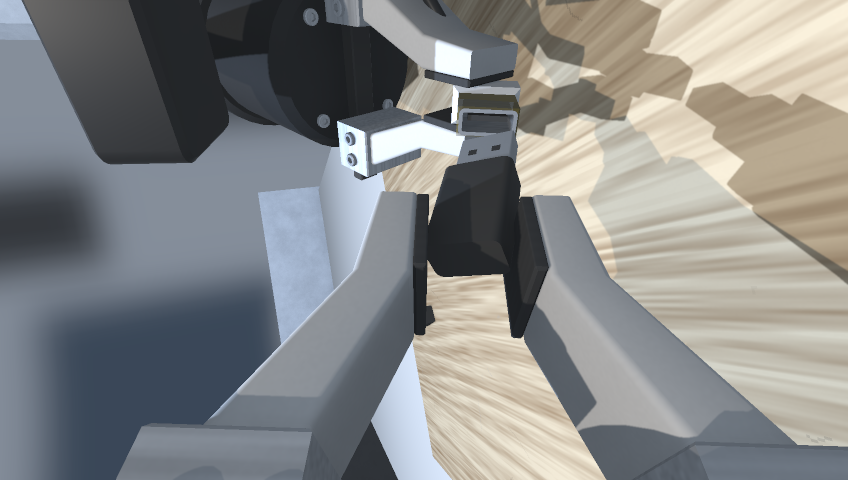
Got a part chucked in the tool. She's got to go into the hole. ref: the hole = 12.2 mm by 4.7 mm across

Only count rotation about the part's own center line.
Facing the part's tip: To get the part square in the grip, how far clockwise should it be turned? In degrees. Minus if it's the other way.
-23
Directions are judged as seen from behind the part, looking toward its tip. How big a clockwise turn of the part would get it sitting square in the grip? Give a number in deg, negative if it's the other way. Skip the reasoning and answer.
23
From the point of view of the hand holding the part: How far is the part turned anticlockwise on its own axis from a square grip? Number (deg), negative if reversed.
23
